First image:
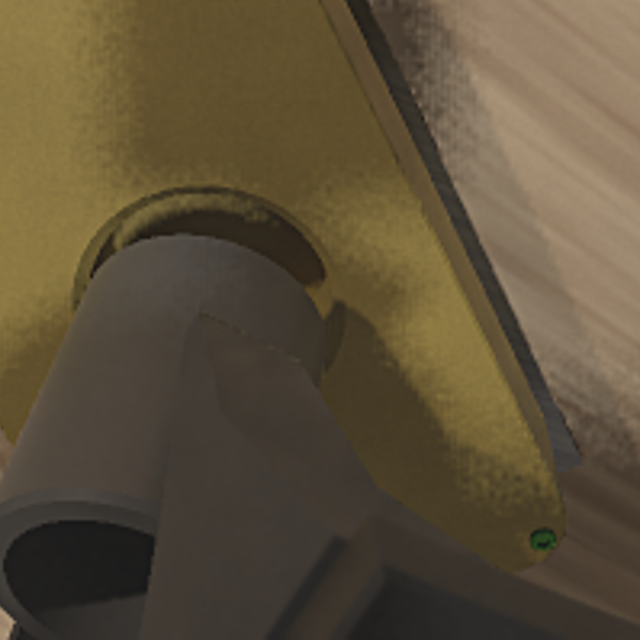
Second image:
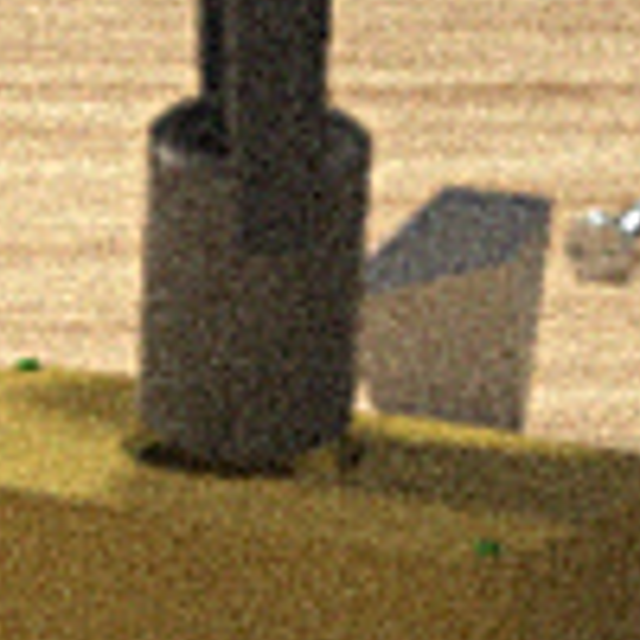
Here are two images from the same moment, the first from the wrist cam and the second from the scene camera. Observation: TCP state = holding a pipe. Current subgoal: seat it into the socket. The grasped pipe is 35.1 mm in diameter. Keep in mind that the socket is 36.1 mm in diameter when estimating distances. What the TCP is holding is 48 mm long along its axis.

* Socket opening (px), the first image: (208, 311)
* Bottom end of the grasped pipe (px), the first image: (203, 333)
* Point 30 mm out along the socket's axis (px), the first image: (184, 421)
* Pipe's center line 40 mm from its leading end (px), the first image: (132, 546)
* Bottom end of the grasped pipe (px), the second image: (245, 407)
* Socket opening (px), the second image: (244, 449)
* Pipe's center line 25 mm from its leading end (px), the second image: (253, 265)
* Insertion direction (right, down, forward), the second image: [-0.04, 0.97, 0.24]
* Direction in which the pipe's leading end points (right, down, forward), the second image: [-0.08, 0.88, 0.46]
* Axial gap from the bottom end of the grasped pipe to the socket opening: 7 mm
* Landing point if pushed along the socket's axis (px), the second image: (244, 449)
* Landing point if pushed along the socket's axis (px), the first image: (207, 311)

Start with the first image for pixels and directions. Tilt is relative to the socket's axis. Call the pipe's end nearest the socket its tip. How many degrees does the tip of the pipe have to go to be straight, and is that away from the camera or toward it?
13.5°, away from the camera

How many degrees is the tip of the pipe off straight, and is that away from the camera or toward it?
13.5°, toward the camera

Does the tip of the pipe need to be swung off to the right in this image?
No.

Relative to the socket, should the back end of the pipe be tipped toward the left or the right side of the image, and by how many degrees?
Toward the right side, 4.1 degrees

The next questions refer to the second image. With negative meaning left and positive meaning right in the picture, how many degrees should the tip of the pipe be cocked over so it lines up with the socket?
1.7°
